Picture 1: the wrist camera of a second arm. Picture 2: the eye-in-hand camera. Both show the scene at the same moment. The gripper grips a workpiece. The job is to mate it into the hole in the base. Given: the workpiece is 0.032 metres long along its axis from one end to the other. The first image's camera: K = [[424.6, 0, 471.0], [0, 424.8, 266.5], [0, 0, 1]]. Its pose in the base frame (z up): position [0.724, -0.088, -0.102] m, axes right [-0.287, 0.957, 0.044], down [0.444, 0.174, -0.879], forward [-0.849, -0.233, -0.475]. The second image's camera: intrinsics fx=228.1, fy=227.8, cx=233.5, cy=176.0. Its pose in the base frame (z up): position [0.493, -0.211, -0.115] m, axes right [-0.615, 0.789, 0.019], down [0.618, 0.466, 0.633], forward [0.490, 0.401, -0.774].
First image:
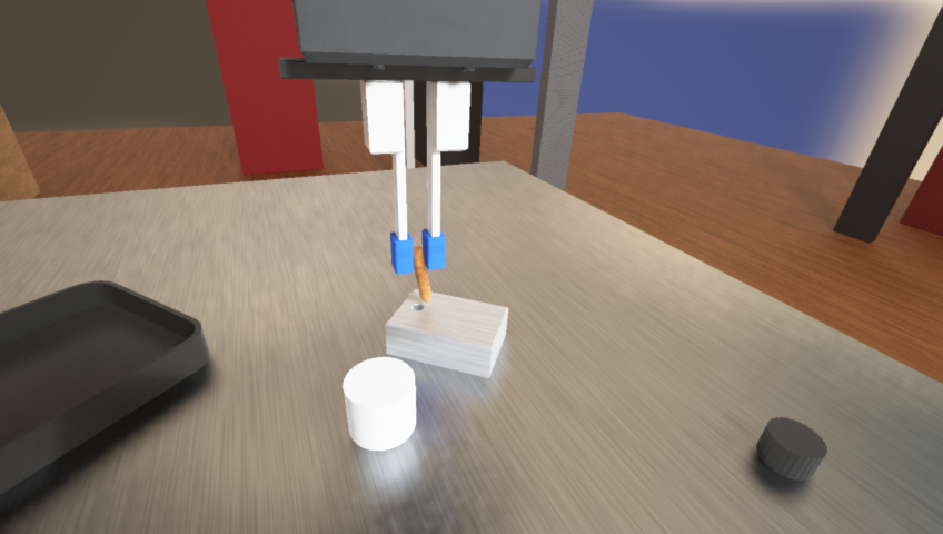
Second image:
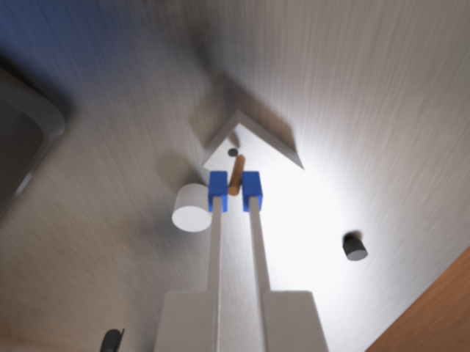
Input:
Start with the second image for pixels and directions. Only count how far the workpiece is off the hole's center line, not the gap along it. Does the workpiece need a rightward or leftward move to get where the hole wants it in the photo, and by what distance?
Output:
Leftward, 4.9 mm
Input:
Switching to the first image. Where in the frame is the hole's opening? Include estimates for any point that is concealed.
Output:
x=417, y=307
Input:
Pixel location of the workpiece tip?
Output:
x=426, y=301
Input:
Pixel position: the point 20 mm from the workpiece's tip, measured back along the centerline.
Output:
x=420, y=268
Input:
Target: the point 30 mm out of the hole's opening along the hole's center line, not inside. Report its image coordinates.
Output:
x=417, y=256
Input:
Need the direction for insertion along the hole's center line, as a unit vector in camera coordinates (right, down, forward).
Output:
[-0.04, 0.88, 0.48]
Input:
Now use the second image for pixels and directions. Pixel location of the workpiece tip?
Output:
x=241, y=155
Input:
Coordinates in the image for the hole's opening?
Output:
x=232, y=152
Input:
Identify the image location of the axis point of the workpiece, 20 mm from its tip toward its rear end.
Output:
x=236, y=176
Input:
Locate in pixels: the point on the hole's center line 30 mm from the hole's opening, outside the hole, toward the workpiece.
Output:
x=233, y=186
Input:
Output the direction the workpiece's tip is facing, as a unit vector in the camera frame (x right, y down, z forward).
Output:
[0.15, -0.61, 0.78]
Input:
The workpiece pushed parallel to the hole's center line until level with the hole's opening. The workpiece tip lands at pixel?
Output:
x=241, y=152
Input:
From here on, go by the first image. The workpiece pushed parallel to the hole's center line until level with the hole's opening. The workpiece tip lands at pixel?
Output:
x=426, y=305
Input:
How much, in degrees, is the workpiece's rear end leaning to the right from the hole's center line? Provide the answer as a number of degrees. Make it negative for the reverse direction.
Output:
-9.5
